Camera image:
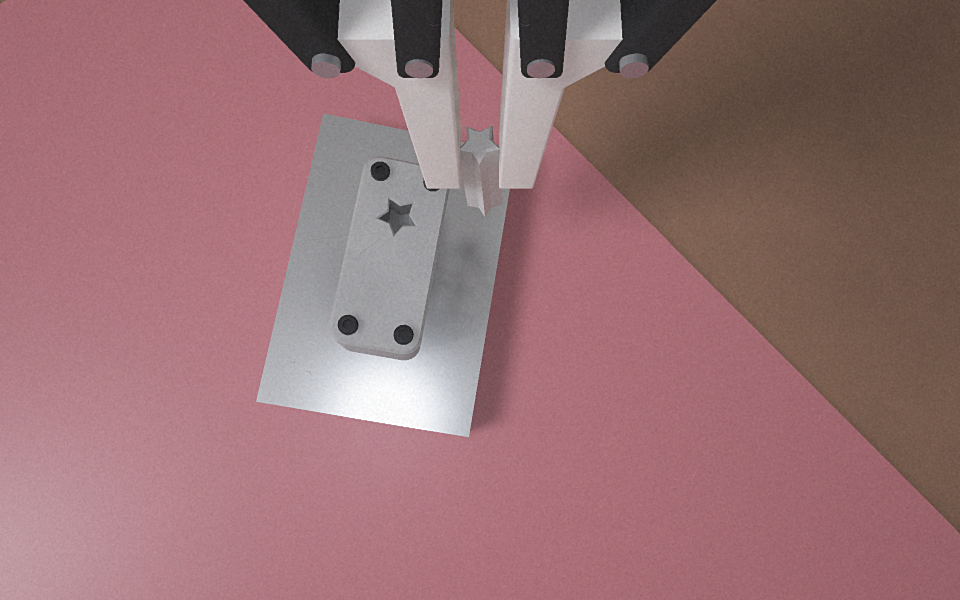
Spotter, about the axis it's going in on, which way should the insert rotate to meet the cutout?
Clockwise
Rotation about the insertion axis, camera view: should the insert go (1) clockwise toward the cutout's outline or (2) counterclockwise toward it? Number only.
1
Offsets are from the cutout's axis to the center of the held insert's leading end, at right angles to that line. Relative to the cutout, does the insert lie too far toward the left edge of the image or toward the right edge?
It lies too far toward the right edge.
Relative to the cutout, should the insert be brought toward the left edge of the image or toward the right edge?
It should be brought toward the left edge.
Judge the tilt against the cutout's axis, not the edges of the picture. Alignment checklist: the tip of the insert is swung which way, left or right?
right
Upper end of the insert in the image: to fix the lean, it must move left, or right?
right
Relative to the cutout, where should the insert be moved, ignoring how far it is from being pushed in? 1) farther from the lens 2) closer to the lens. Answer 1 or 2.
2
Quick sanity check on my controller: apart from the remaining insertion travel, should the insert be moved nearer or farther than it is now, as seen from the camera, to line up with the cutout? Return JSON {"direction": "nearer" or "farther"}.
{"direction": "nearer"}
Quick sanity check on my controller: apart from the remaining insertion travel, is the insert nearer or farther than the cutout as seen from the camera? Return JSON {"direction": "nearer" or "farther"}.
{"direction": "farther"}
